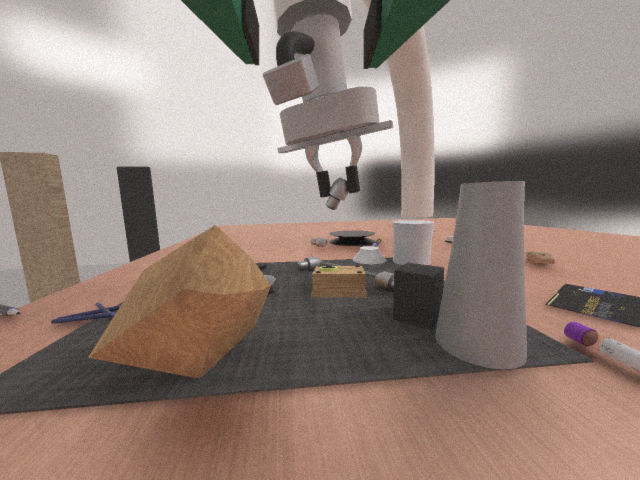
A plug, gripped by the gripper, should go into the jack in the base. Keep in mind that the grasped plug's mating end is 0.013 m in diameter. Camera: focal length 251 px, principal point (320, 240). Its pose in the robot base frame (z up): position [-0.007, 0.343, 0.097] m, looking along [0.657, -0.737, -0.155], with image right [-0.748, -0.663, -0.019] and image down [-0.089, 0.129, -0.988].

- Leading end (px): (330, 208)
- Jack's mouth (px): (328, 267)
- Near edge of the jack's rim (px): (328, 268)
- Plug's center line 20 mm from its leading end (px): (338, 191)
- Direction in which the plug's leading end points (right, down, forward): [-0.46, 0.85, 0.26]
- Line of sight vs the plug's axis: 82°
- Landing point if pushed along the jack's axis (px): (330, 267)
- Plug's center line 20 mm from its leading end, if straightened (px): (329, 189)
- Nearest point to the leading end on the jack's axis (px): (328, 208)
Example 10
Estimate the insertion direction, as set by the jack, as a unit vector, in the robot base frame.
[-0.05, 0.07, -1.00]
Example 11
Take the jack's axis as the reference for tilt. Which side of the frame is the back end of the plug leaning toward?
Right
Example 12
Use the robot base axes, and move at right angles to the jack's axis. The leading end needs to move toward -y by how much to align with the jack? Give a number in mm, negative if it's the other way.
-2.3
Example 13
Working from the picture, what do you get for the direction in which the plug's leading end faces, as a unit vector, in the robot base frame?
[0.44, 0.22, -0.87]
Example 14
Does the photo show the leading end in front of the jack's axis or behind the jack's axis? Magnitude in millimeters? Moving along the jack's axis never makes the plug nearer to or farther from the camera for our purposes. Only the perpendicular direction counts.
Can't tell exactly from this view: somewhere between 16.0 mm in front and 10.0 mm behind. I'd look again from closer, or from another side.
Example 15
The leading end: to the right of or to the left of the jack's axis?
Right
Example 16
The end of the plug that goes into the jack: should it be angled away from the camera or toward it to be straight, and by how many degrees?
Toward the camera, 12°
